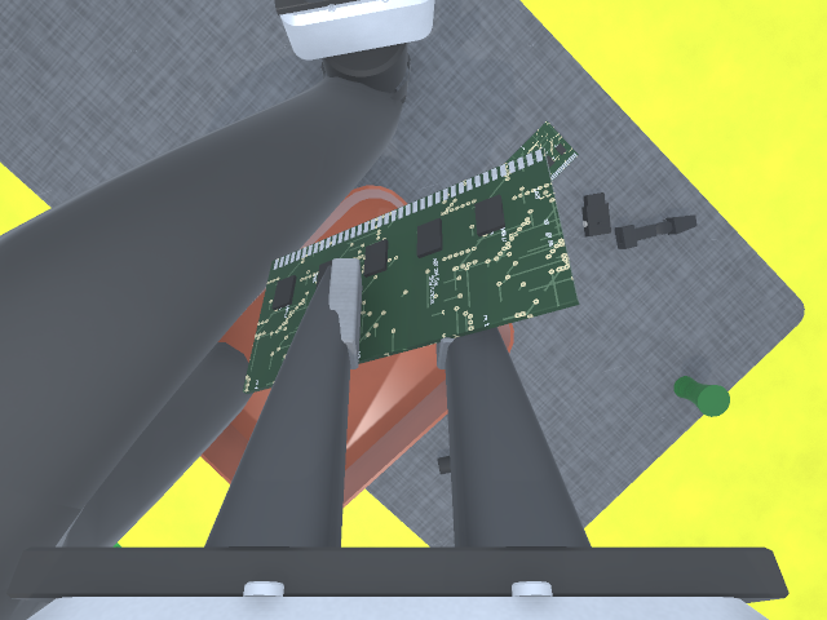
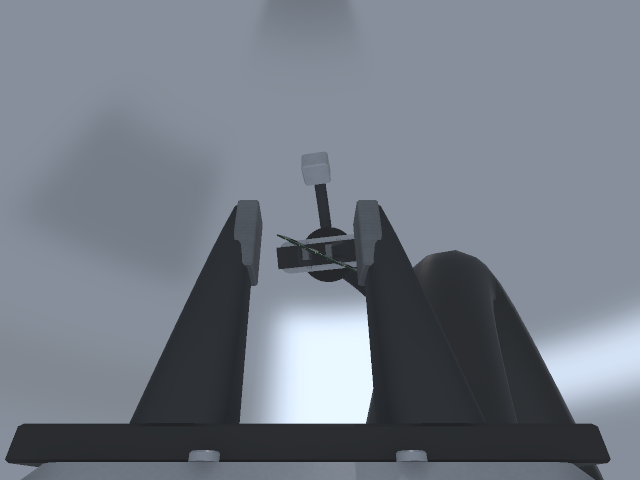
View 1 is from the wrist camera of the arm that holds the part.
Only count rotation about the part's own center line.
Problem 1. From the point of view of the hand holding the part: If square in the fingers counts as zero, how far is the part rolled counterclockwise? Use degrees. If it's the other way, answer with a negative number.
30.9
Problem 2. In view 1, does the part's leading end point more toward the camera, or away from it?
away
